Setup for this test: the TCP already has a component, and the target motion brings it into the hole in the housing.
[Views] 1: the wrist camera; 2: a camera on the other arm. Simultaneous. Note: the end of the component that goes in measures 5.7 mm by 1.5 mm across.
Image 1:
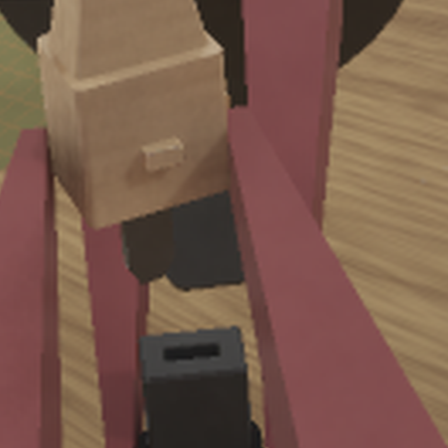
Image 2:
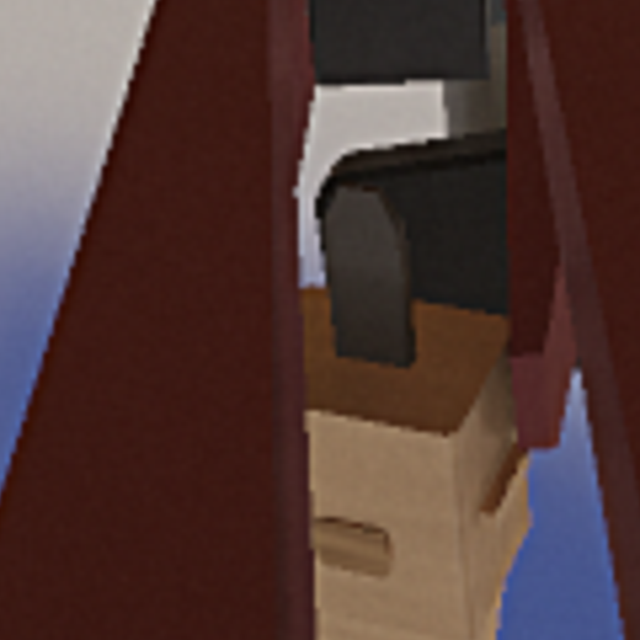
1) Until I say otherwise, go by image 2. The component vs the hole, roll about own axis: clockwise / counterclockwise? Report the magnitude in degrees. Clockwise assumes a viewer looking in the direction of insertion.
Counterclockwise, 19 deg
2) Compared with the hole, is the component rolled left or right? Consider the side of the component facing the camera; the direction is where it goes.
Left
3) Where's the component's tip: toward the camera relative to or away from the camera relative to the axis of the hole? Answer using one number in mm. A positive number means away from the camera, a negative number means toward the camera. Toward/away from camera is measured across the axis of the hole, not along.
-2.7
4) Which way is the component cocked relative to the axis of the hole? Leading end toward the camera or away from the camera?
Away
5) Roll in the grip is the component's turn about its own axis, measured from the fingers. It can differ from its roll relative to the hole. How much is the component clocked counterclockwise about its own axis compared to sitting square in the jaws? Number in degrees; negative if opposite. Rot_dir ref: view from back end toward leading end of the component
19
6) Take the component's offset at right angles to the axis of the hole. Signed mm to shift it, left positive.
-4.0 mm
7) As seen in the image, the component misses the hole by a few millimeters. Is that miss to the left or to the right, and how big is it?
To the left, 4.0 mm
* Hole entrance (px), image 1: [191, 351]
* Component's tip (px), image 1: [151, 279]
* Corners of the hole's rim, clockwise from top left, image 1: [164, 348], [218, 342], [219, 354], [165, 360]
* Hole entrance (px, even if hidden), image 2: [405, 55]
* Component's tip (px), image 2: [359, 186]
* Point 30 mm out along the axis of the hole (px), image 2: [439, 411]
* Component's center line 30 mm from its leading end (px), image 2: [395, 550]
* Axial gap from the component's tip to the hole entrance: 8.3 mm
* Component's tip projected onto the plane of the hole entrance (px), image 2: [348, 82]
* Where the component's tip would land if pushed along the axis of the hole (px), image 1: [157, 336]
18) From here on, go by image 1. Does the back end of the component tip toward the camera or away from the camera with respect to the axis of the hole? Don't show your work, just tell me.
Away
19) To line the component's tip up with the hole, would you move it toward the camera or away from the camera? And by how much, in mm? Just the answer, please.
Toward, 3.1 mm
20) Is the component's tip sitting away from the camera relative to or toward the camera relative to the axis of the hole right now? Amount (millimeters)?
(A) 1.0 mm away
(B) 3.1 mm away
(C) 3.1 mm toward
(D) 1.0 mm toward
B
